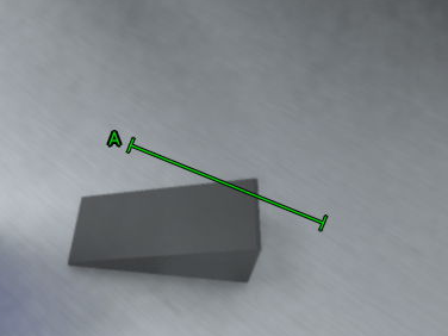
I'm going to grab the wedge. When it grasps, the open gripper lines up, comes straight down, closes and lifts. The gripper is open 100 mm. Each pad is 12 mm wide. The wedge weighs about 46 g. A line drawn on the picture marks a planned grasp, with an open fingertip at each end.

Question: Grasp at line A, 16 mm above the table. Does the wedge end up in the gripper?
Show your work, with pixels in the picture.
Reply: Open fingertips: (130, 145) and (323, 223)
Way in: clear.
The fingers overlap it by 13 mm from their tips.
They meet a corner or a slope.
That's too steep for friction to hold.
Answer: No
